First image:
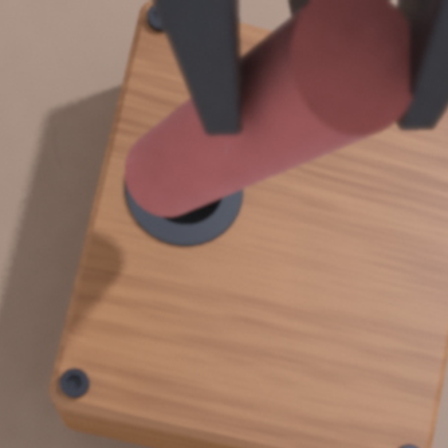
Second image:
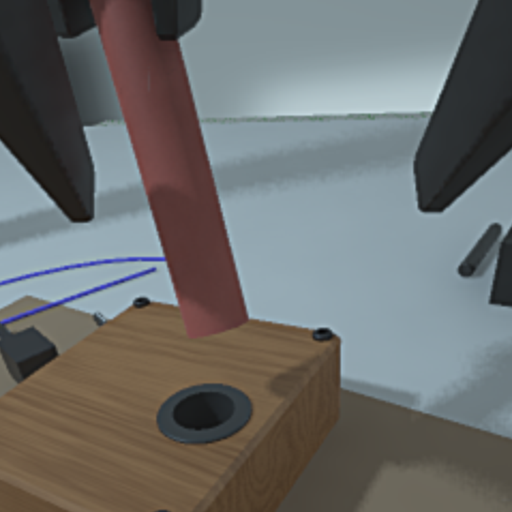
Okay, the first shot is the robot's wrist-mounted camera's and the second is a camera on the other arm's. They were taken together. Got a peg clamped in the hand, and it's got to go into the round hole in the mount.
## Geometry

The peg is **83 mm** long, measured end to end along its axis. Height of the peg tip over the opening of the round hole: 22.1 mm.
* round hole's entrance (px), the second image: (203, 409)
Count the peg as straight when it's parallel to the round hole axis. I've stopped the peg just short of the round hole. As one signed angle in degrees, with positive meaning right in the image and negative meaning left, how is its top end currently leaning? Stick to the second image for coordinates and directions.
-7°
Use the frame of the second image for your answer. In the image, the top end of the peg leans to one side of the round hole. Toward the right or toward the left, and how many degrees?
Toward the left, 7°
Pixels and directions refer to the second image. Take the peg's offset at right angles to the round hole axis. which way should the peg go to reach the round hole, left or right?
left
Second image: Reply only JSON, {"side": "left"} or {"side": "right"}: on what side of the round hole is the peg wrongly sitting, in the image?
{"side": "right"}
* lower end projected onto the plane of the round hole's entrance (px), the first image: (163, 216)
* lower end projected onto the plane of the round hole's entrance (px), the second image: (228, 396)
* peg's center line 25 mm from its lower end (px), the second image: (191, 229)
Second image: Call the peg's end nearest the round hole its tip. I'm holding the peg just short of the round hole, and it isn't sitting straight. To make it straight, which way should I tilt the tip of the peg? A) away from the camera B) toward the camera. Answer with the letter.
A
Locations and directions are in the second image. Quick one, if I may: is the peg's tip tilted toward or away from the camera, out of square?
Toward
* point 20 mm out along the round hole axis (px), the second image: (192, 348)
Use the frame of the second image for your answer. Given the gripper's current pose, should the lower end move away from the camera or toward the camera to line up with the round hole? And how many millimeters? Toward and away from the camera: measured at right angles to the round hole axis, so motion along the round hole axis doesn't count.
4.4 mm toward
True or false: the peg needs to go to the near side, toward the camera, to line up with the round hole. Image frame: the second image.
True
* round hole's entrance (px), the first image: (184, 187)
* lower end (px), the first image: (165, 174)
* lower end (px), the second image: (218, 328)
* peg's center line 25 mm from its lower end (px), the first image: (203, 151)
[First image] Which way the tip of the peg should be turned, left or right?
It should be turned to the right.
